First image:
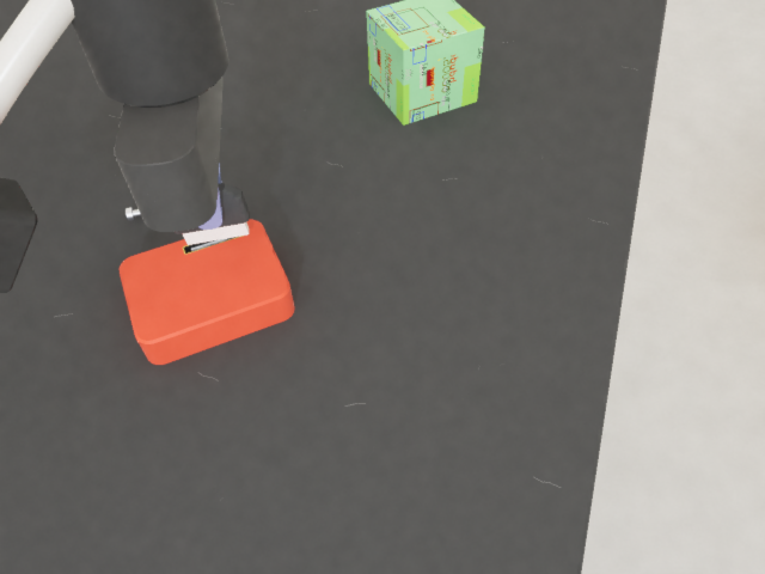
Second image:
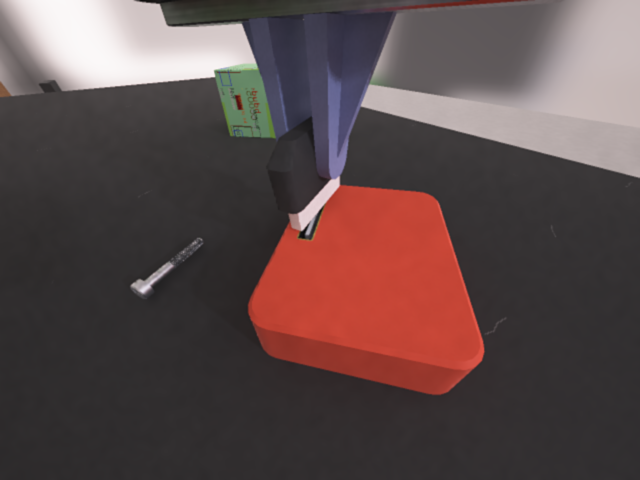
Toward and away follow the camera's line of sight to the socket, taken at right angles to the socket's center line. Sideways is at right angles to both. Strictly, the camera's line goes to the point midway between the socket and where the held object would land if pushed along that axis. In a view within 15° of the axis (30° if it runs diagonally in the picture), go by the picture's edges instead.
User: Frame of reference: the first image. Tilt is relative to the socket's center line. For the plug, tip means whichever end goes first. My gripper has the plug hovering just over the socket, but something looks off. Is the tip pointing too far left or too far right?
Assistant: Too far right.

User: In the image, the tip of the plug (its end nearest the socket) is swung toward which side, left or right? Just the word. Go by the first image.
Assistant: right

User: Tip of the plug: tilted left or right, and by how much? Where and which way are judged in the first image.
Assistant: Right by 4°

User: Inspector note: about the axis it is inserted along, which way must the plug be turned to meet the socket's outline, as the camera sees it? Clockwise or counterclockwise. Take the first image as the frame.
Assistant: counterclockwise

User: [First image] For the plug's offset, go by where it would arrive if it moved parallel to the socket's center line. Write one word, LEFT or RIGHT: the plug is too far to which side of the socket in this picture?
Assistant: RIGHT

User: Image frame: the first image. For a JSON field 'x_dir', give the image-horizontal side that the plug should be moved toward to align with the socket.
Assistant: left

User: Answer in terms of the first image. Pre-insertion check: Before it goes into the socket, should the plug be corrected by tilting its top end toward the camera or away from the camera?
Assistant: Its top end should be tilted 4° toward the camera.

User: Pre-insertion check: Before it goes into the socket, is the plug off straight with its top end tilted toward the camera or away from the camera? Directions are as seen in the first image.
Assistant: Its top end is tilted 4° away from the camera.

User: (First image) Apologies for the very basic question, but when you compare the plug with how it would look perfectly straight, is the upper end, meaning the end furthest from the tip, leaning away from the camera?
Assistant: Yes
